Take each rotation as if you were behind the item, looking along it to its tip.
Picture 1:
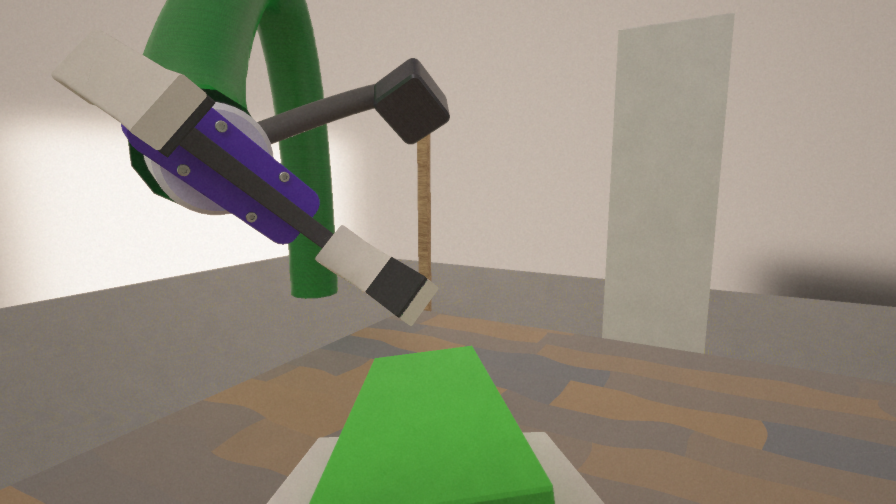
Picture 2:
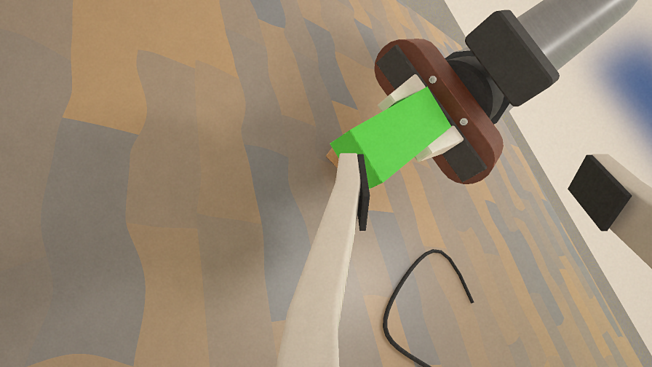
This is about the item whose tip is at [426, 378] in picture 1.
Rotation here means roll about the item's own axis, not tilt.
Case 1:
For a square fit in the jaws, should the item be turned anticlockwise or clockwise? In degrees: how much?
6 degrees clockwise

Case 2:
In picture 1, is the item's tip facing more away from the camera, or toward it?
Away

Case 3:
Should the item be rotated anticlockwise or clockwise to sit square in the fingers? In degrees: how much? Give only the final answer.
6 degrees clockwise
